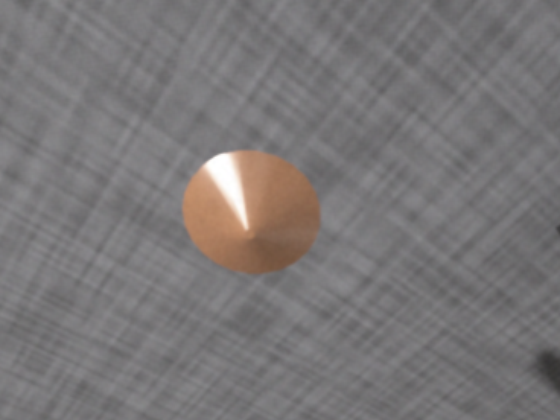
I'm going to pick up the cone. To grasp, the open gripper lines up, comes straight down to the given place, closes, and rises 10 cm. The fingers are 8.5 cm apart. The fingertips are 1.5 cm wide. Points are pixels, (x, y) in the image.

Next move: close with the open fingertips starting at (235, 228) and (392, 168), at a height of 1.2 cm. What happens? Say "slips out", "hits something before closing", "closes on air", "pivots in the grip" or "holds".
hits something before closing
